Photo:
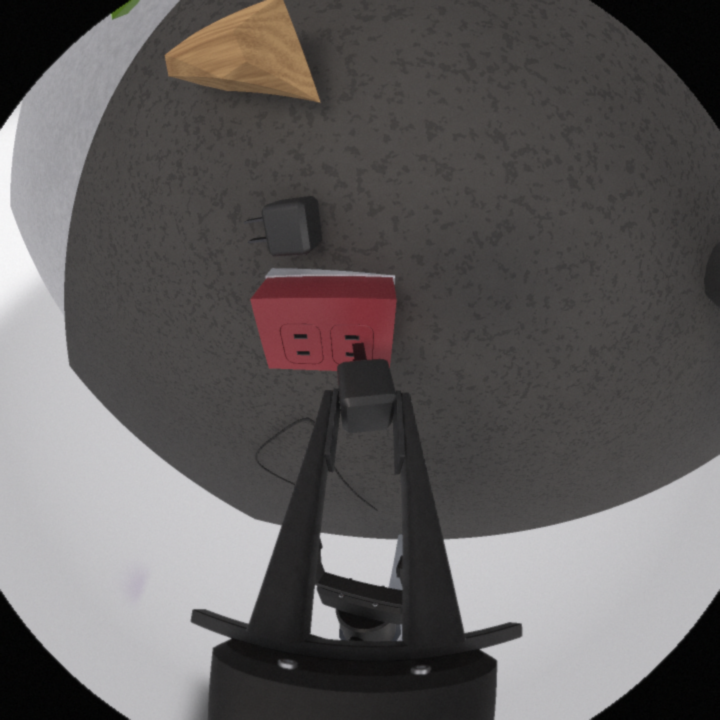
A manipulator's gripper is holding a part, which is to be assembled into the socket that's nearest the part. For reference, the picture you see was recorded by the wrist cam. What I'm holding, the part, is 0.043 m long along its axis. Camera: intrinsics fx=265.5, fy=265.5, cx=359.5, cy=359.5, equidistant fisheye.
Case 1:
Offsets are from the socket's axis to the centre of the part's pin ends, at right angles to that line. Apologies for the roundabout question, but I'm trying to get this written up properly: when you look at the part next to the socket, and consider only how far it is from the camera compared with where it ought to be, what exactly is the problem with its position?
It's too close to the camera

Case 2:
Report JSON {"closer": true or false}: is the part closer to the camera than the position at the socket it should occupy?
{"closer": true}

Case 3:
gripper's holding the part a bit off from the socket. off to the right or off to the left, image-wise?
to the right

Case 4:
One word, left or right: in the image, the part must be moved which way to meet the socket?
left

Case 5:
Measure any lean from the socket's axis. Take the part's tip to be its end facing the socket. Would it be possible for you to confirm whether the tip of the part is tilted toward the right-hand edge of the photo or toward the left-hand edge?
It is tilted toward the left-hand edge.

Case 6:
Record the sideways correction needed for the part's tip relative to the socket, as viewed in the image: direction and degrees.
Right, 10°

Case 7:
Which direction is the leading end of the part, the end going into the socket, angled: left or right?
left

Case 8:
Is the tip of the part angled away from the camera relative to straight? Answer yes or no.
no

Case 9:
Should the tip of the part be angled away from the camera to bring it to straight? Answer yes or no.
yes
